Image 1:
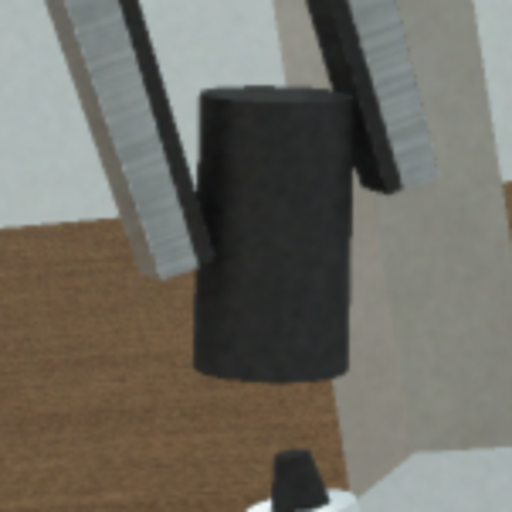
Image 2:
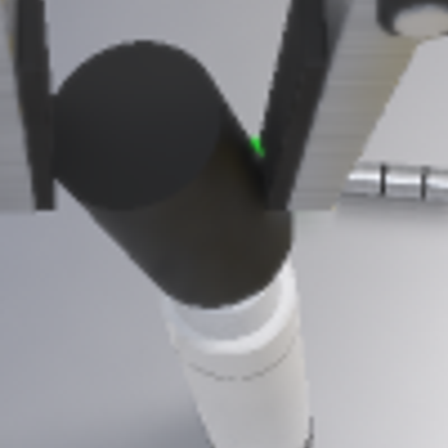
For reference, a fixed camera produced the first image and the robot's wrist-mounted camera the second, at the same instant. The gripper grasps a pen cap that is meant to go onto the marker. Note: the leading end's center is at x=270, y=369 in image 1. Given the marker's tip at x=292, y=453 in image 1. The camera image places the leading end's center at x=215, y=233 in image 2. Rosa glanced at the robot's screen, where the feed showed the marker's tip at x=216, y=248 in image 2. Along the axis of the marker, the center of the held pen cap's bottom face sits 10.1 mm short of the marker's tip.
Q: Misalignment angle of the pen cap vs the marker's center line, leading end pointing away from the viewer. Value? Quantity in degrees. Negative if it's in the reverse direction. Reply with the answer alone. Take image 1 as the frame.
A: -2
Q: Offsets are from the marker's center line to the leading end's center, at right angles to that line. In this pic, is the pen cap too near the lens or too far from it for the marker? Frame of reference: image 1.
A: Too far
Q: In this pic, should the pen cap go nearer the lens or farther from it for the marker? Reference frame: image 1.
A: Nearer
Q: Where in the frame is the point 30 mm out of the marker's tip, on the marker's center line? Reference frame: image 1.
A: x=253, y=207
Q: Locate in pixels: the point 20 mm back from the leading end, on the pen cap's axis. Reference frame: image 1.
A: x=274, y=203
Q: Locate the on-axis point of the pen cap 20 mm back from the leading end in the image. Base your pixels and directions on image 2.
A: x=167, y=171
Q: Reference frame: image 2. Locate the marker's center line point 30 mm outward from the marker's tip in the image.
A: x=195, y=160
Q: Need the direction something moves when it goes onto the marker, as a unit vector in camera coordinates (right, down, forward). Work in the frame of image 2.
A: [0.25, 0.41, 0.88]
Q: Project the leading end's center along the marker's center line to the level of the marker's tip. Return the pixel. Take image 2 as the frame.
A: x=221, y=260
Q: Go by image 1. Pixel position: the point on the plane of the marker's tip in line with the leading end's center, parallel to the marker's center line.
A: x=283, y=452
